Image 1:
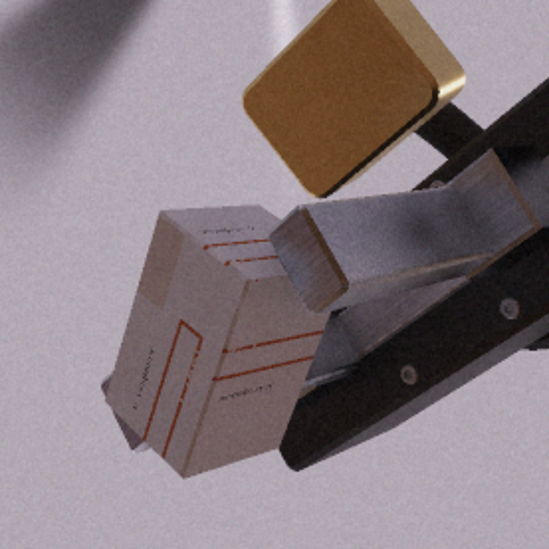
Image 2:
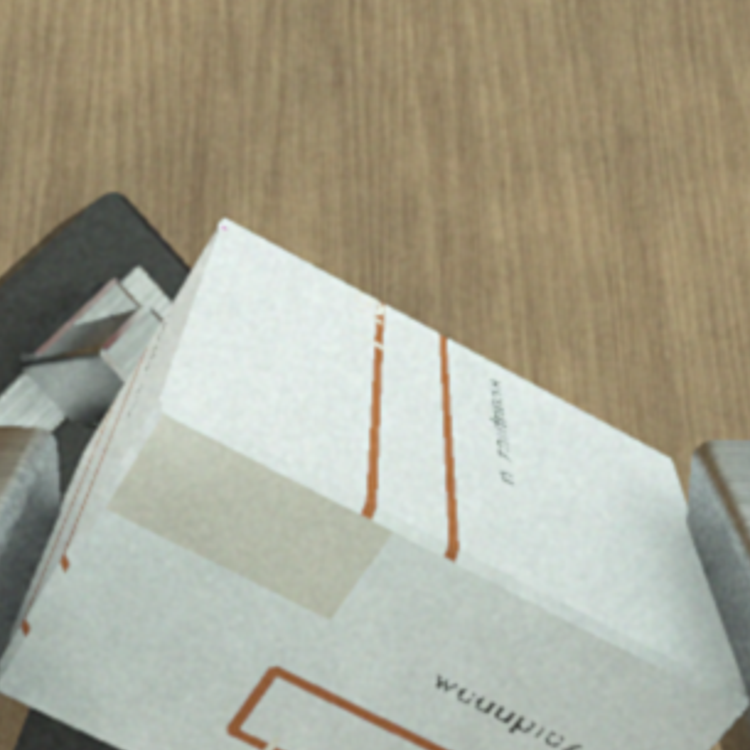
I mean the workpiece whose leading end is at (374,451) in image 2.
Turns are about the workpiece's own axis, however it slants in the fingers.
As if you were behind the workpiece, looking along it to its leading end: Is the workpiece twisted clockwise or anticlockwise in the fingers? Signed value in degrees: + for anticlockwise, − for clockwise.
-30
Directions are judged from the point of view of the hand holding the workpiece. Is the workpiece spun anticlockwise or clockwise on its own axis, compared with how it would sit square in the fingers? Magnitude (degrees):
30 degrees clockwise
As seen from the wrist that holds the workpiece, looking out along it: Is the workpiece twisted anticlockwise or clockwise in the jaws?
clockwise
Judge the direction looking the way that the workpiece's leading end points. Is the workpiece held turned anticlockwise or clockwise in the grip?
clockwise
